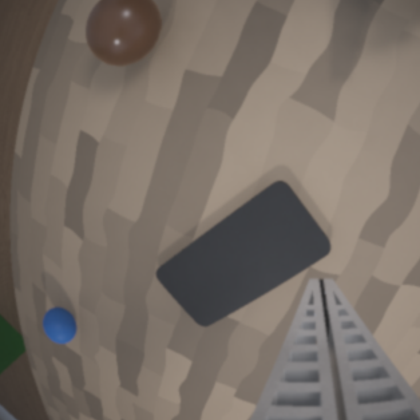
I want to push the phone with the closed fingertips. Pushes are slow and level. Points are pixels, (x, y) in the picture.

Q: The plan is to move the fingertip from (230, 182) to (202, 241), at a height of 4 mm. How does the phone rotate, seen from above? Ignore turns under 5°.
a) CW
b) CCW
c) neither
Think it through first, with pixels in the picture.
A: In the picture, it goes mostly down.
The center of mass is at (236, 262).
The push's line passes left of the center of mass.
Pushing down, left of the center of mass, turns it counterclockwise.
Answer: b
